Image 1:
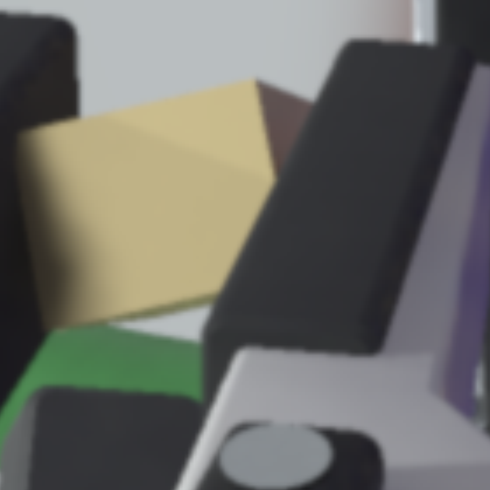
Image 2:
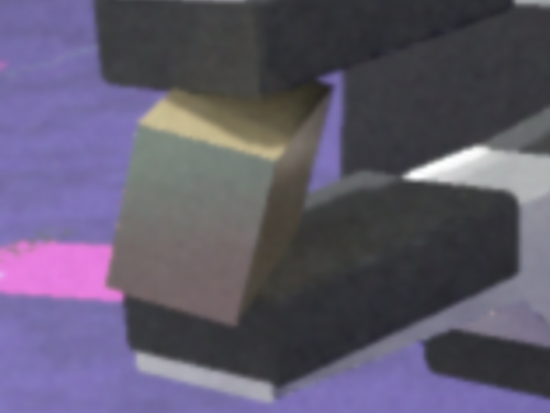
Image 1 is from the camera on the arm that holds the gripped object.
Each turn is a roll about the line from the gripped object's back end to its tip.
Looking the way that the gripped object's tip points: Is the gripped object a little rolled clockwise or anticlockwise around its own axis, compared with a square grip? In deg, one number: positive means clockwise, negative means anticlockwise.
-17
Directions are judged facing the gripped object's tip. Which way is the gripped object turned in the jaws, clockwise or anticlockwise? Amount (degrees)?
17° clockwise
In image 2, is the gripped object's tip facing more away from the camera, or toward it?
Toward
